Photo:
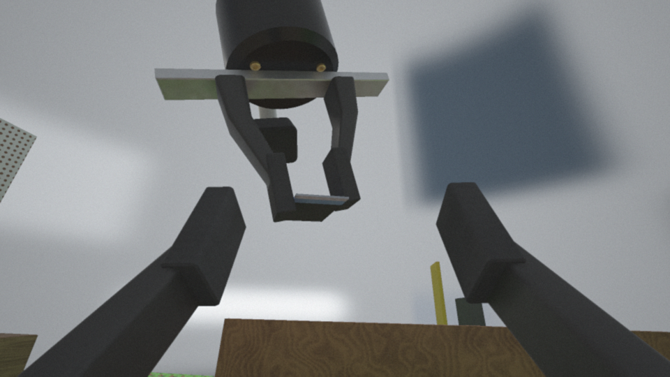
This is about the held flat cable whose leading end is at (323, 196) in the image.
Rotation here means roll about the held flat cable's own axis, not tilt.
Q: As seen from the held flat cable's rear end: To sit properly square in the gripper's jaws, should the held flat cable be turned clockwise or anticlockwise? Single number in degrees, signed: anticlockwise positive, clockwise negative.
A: -13
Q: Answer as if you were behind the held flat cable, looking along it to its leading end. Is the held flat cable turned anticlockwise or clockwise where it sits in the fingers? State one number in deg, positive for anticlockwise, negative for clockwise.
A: 13
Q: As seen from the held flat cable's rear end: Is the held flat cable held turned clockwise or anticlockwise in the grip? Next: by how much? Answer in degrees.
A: anticlockwise, 13°
